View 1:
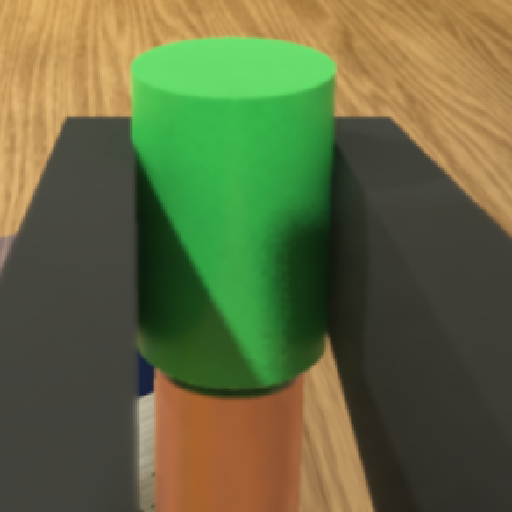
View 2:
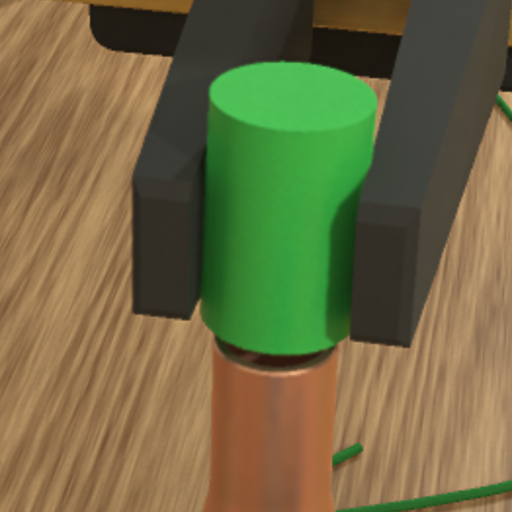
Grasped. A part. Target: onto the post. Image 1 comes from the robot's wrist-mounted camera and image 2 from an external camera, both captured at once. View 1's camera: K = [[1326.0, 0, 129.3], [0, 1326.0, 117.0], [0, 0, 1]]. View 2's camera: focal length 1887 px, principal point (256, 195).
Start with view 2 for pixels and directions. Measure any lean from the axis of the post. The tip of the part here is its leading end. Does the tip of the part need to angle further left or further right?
Further right
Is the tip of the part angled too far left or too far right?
Too far left
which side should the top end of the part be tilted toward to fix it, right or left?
left
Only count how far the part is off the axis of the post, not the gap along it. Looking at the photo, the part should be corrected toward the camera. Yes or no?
Yes
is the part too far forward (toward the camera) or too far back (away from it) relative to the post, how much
too far back, 1 mm
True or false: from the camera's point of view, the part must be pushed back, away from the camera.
False
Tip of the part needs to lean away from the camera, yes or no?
Yes
